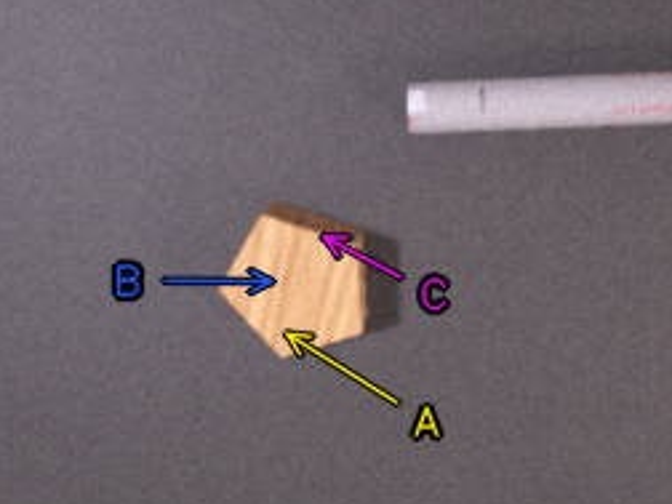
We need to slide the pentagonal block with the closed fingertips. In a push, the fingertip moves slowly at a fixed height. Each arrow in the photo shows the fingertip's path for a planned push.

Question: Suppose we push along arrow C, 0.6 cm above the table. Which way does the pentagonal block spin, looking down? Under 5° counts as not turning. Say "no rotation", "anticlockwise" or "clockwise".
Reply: anticlockwise

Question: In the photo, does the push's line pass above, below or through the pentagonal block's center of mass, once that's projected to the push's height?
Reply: Above it

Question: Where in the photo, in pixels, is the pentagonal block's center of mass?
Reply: (300, 281)
